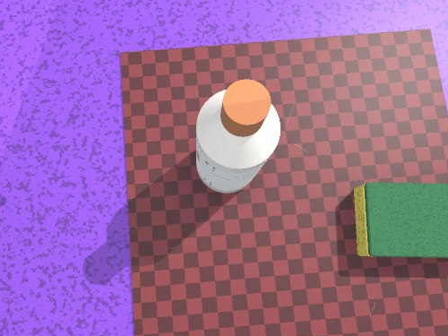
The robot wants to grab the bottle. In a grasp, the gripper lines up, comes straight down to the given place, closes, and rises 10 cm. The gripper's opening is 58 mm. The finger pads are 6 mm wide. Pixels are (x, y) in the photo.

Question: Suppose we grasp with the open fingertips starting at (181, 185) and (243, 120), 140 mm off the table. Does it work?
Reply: No
